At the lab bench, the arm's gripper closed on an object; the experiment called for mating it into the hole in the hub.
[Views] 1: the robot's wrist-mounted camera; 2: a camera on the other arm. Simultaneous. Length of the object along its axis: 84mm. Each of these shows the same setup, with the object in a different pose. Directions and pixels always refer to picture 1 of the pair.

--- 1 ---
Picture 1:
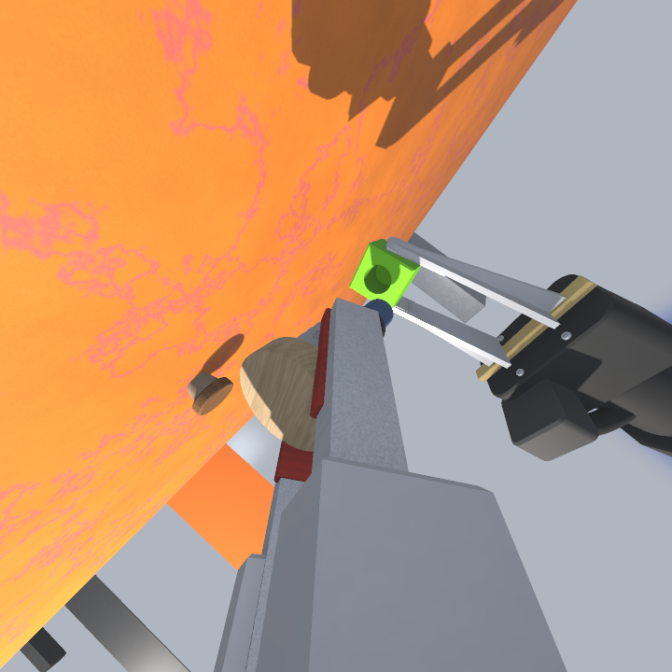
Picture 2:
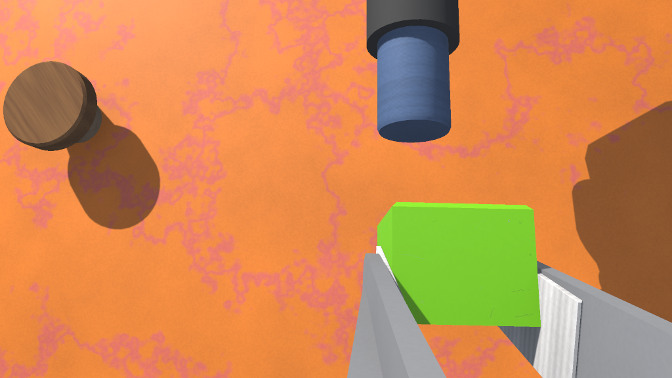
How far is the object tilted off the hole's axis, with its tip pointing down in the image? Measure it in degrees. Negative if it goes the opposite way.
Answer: 0.0

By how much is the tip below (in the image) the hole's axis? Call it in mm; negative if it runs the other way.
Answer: 13.7

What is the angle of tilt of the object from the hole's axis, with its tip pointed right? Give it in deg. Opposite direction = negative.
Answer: 0.5
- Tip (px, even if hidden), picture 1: (379, 312)
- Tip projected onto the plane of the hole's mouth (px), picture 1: (388, 303)

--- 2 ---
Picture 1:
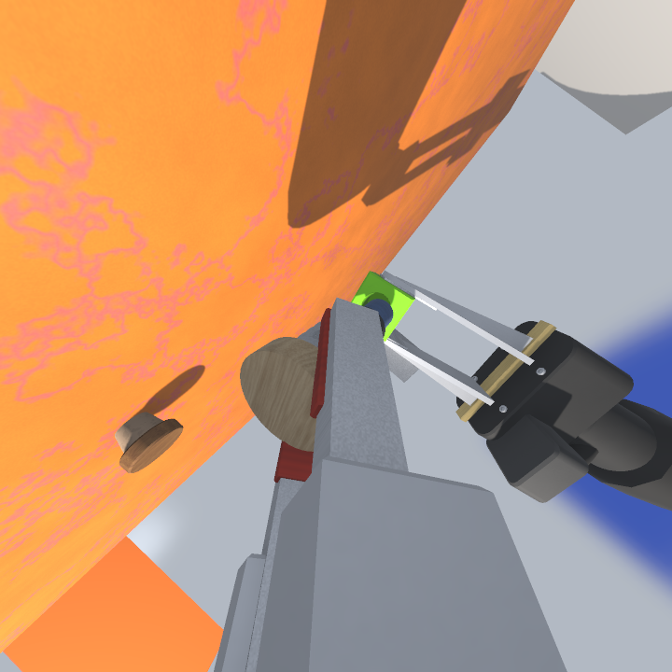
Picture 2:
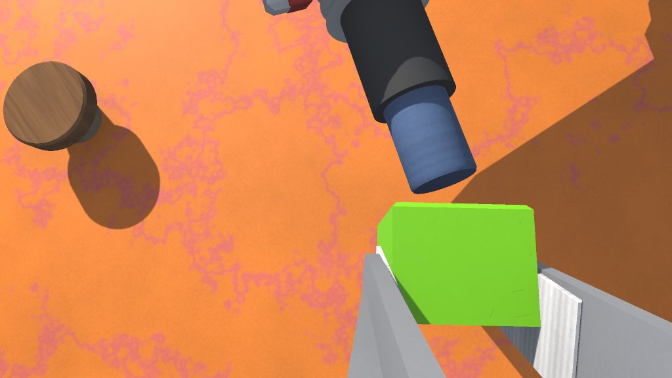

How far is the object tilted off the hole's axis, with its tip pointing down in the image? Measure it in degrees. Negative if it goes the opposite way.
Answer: -14.0

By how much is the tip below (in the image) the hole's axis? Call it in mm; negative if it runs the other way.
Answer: 2.2

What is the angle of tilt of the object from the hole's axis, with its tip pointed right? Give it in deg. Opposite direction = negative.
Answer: 12.2
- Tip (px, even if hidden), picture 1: (379, 312)
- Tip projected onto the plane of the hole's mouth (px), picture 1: (381, 311)

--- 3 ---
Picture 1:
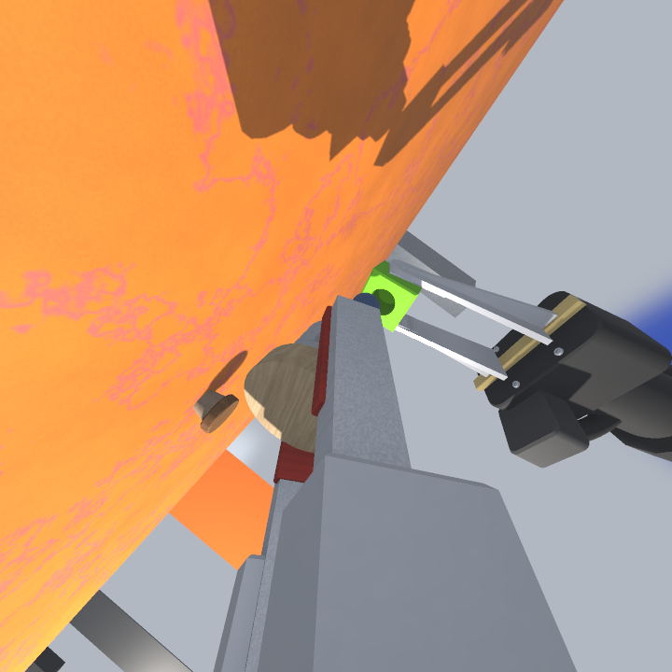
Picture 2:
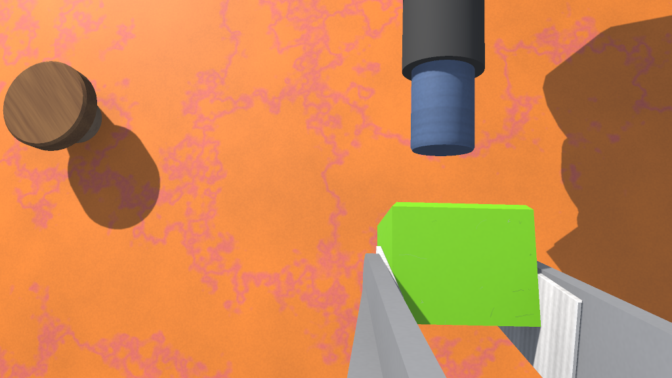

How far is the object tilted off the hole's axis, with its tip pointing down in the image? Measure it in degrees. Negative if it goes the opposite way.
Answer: -1.8

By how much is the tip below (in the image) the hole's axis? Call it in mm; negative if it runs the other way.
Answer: -3.5

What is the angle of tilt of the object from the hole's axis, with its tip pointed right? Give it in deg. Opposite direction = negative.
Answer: -5.1
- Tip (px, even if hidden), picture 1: (366, 305)
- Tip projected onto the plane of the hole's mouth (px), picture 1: (375, 296)

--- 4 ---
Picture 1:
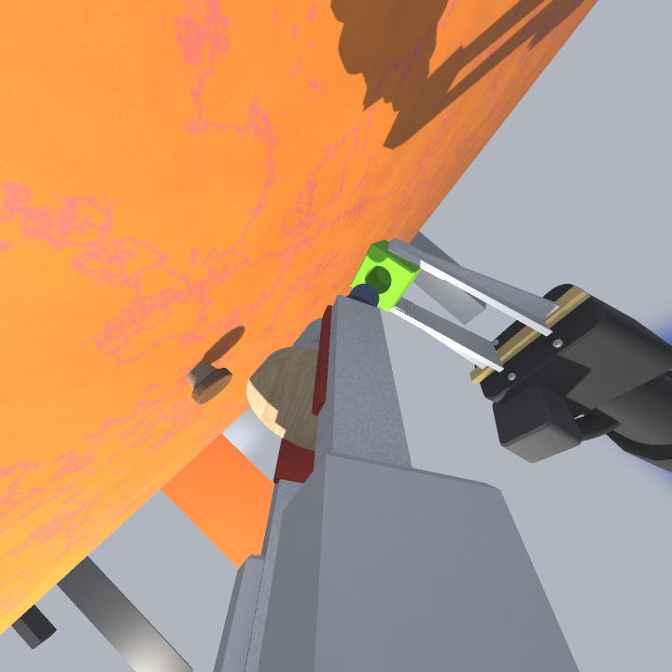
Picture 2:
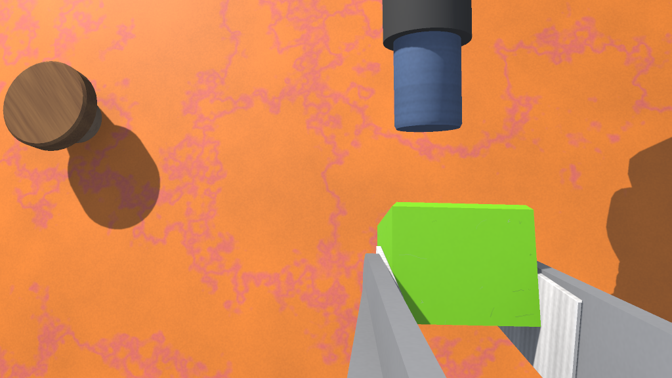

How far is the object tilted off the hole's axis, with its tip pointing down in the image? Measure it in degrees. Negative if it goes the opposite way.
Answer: -7.4

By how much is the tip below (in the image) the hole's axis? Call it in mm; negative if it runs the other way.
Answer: 4.6

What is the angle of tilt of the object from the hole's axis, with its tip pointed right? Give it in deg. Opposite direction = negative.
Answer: -9.9
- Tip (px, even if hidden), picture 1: (365, 297)
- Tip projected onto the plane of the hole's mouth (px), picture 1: (378, 287)

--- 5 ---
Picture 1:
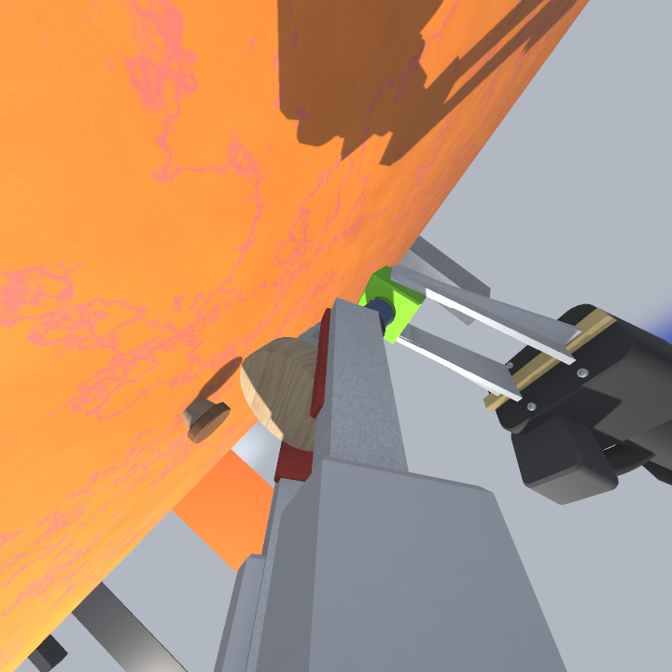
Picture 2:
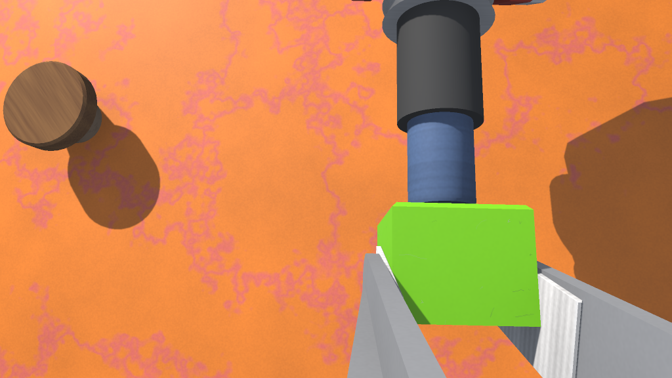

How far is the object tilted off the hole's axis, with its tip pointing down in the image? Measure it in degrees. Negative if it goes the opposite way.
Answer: 0.0

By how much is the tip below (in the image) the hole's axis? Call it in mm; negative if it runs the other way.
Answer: 0.0

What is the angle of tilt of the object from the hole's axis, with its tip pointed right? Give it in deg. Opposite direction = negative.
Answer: 0.0
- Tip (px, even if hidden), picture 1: (379, 312)
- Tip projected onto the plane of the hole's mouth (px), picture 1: (380, 311)

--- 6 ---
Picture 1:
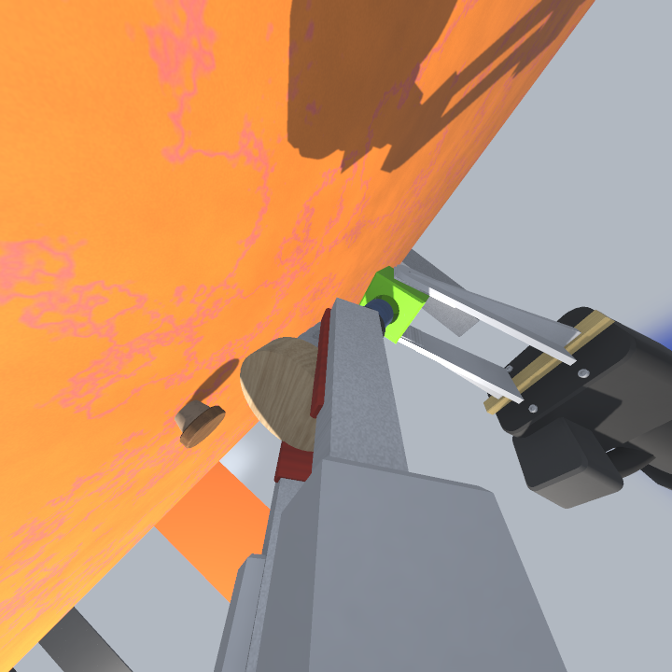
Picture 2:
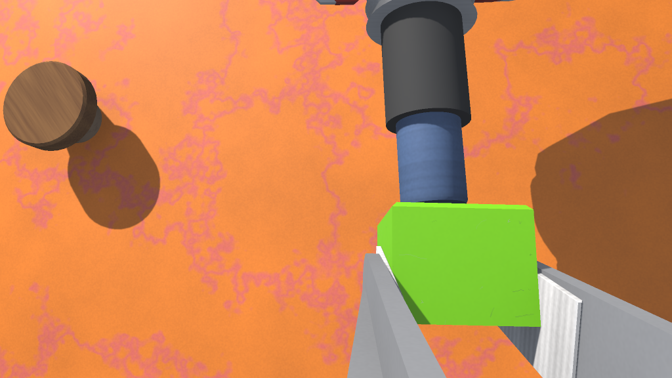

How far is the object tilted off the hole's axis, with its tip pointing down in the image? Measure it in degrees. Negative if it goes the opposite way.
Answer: -2.7

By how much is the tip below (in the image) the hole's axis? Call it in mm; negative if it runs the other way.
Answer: 1.0

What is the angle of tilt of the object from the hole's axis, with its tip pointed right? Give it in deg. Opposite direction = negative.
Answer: 1.2
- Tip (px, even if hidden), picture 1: (379, 312)
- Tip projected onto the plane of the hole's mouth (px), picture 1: (380, 311)
